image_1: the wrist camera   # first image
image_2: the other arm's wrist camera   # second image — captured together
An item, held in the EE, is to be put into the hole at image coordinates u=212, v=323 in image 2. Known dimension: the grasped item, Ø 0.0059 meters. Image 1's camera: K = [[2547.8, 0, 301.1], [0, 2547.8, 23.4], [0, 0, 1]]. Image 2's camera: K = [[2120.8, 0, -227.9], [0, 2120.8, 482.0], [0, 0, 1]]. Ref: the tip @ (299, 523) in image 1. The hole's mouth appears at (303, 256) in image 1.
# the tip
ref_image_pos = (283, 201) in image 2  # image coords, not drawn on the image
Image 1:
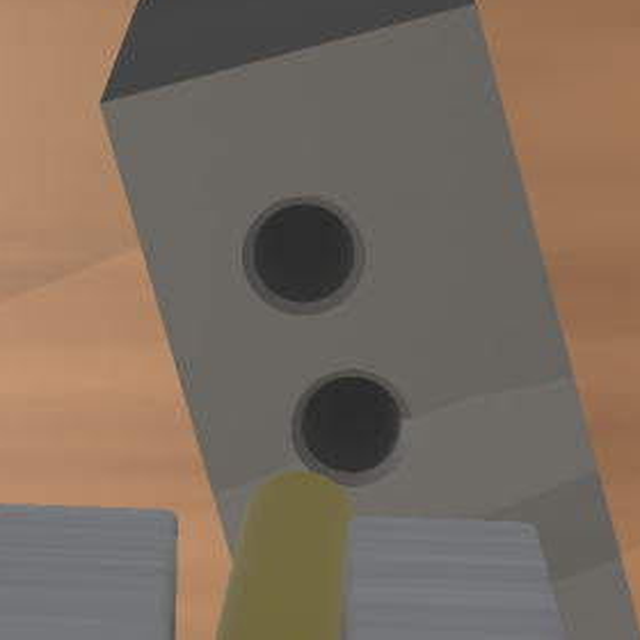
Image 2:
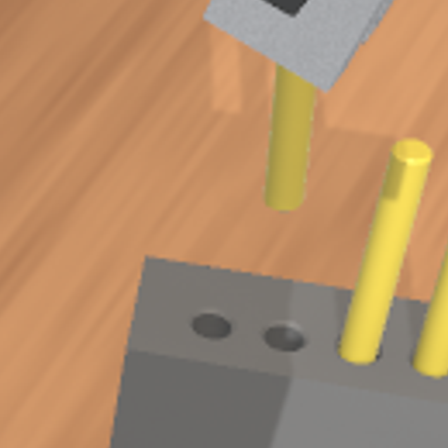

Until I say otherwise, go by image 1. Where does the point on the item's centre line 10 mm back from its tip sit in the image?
(291, 583)
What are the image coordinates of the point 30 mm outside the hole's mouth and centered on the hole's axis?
(305, 413)
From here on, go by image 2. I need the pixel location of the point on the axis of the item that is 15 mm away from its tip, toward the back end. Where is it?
(291, 118)
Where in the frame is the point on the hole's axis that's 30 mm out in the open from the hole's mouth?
(243, 171)
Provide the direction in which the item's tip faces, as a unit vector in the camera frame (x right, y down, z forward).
[0.09, 0.70, 0.71]
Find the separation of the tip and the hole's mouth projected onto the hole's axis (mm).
27.3
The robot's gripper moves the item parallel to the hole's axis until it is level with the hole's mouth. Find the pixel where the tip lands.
(252, 338)
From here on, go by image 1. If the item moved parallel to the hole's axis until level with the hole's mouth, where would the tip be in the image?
(299, 363)
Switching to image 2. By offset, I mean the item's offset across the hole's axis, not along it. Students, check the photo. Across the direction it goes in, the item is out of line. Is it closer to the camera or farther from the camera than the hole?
Closer
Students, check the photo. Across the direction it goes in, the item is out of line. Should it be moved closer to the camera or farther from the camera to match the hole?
Farther
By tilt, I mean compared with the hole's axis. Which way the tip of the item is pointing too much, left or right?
It points too much to the right.
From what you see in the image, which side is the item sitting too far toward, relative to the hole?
The right
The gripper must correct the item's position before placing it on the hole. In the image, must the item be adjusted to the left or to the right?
To the left
